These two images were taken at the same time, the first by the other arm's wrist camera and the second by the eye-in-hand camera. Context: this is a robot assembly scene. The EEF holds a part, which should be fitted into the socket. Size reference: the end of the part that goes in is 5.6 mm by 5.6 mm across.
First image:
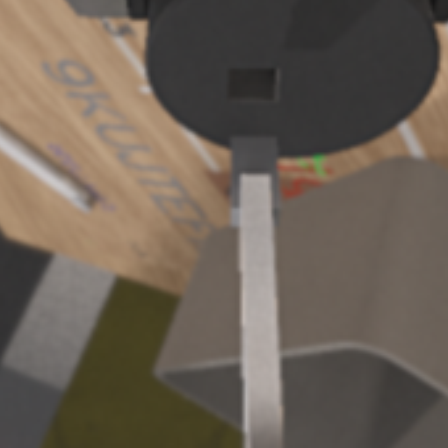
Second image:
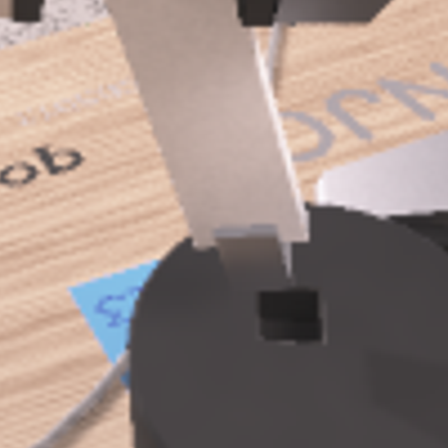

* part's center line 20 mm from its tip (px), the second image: [220, 136]
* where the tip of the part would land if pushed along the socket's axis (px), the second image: [260, 309]
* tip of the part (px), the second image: [262, 267]
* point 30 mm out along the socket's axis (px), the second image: [302, 115]
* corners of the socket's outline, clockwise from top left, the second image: [257, 285], [319, 289], [323, 342], [259, 337]
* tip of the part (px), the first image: [252, 145]
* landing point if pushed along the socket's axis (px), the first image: [251, 100]
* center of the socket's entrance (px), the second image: [289, 313]
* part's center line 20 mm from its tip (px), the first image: [258, 315]
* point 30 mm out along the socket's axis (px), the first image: [261, 312]
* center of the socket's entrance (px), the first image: [252, 85]
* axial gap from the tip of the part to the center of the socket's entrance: 7.3 mm
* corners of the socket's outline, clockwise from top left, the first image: [229, 69], [277, 70], [275, 101], [229, 100]
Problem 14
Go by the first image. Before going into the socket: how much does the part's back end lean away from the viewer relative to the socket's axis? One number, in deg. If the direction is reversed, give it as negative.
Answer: +11.5
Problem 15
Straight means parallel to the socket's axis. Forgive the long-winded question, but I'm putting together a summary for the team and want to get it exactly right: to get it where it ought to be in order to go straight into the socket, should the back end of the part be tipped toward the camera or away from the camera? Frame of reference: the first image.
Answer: Toward
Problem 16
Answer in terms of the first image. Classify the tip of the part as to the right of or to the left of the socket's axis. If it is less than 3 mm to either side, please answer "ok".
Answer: ok
